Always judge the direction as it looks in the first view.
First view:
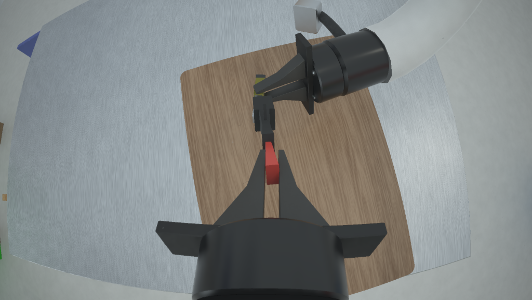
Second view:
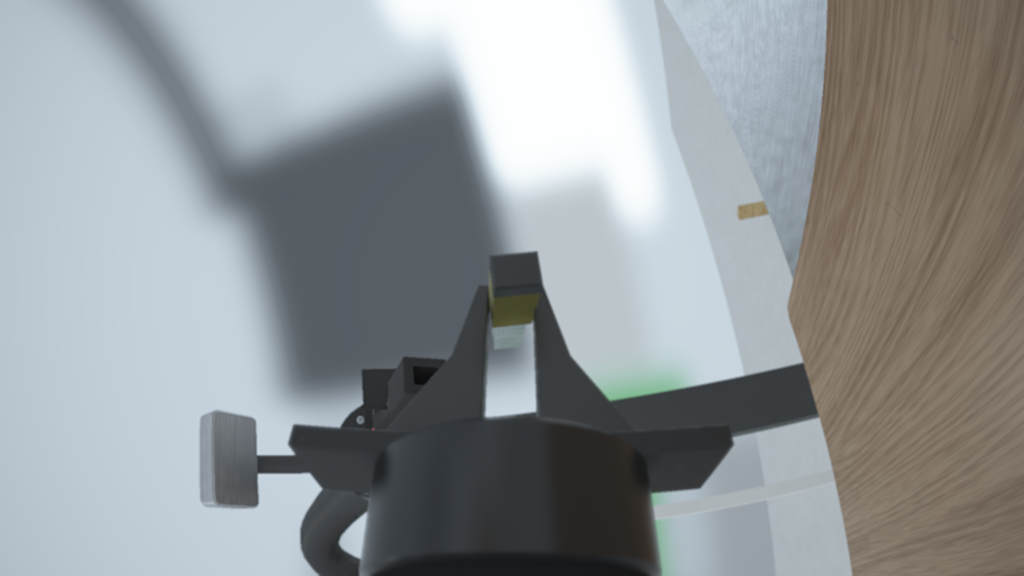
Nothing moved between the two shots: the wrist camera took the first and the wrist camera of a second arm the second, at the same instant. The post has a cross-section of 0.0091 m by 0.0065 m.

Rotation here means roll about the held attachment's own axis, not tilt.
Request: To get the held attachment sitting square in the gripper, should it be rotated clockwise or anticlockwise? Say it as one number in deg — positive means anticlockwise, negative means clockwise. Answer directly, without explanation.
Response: -2
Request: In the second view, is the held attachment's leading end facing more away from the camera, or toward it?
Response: Toward
